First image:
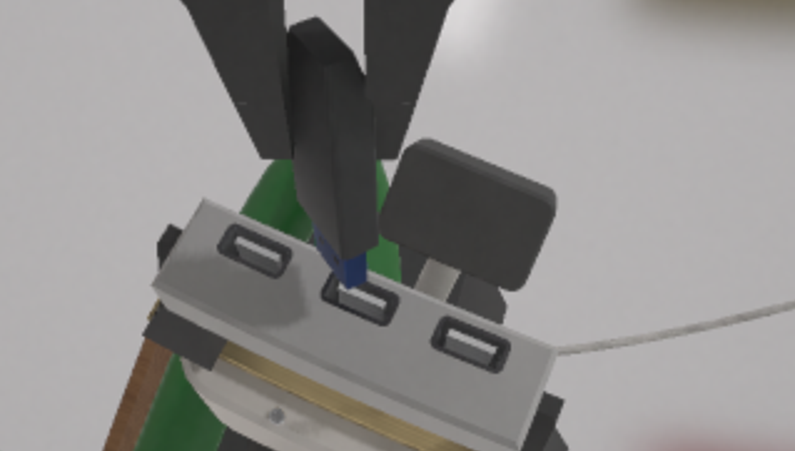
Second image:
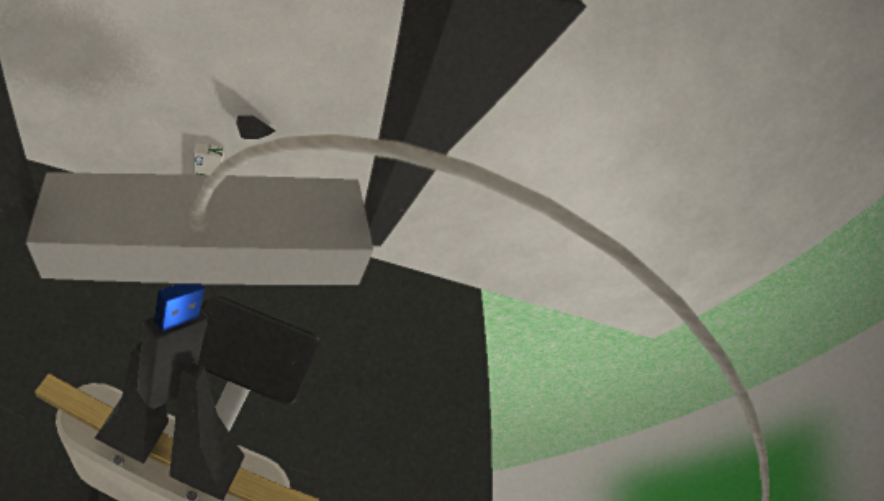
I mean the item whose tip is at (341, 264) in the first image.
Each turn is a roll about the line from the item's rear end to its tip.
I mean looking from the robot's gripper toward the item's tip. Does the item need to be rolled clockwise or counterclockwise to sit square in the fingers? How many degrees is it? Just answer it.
clockwise, 31°

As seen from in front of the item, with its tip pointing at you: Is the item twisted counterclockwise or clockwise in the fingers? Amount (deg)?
clockwise, 31°
